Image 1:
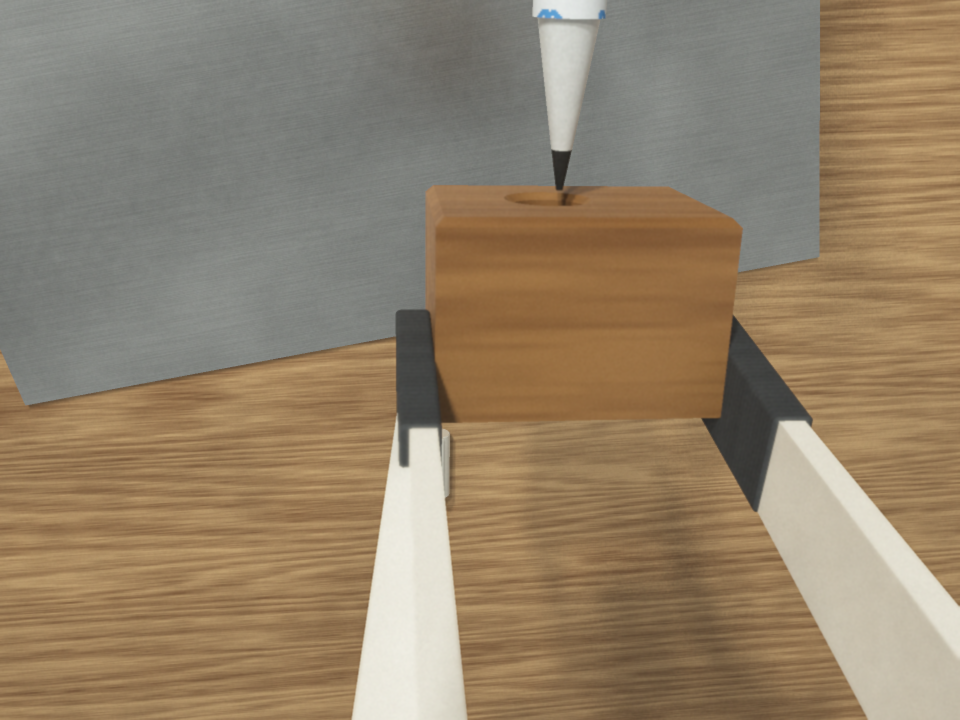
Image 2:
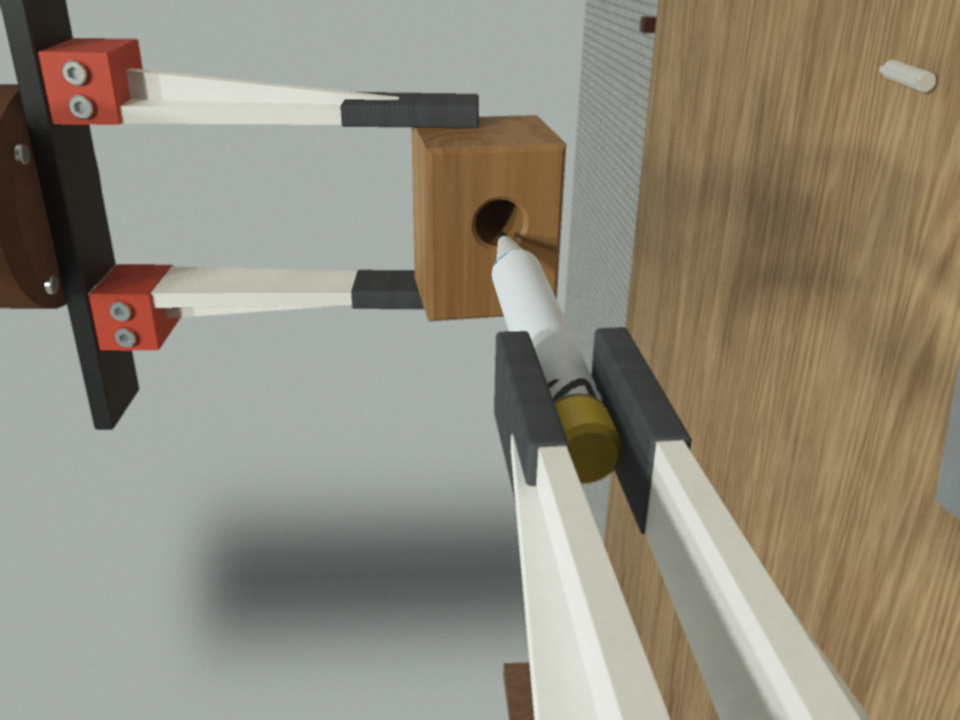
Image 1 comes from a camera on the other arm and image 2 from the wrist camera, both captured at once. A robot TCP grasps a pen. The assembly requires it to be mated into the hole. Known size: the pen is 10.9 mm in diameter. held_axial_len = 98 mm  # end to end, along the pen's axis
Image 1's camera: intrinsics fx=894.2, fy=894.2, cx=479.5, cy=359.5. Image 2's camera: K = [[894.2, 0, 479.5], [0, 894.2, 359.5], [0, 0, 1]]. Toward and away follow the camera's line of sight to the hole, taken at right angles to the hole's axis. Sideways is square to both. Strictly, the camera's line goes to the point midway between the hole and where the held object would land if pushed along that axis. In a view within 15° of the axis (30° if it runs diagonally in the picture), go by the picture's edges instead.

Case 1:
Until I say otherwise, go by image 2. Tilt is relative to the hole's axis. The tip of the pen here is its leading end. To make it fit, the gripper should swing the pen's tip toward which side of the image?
Left

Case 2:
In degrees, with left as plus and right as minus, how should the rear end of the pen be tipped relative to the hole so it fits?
-3°

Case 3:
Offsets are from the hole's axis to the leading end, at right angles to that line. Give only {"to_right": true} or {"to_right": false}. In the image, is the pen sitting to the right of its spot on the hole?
{"to_right": false}

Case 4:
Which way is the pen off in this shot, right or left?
It's off to the left.

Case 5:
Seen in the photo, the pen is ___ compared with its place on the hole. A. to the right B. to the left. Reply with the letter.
B

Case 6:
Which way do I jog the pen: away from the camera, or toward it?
toward

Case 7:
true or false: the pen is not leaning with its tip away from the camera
false

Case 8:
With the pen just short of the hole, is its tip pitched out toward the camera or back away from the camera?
Back away from the camera

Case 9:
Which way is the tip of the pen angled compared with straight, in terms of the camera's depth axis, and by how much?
Away from the camera, 2°
